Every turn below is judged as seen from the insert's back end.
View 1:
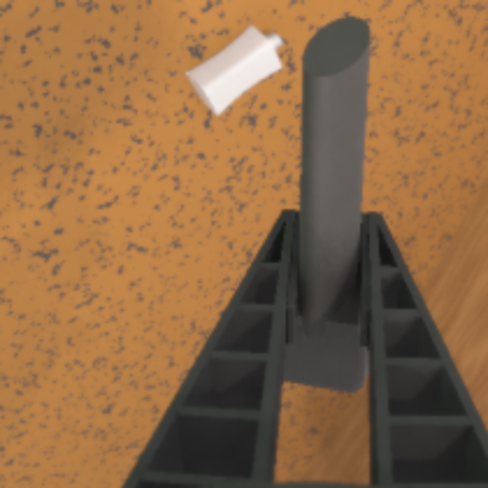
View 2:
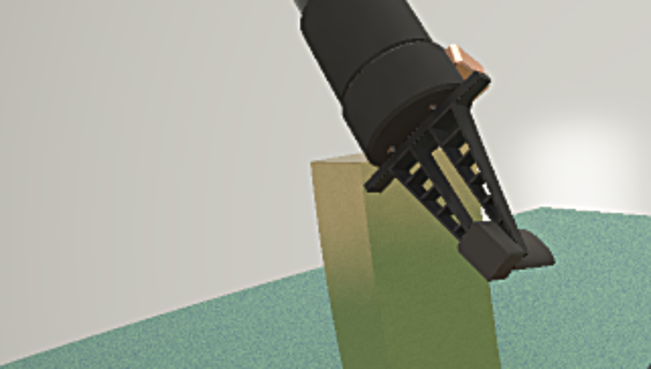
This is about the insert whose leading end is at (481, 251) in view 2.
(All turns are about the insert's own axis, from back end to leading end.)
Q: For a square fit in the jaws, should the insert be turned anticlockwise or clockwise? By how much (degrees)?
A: anticlockwise, 10.6°
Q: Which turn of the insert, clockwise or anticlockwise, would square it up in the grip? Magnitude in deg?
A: anticlockwise, 10.6°
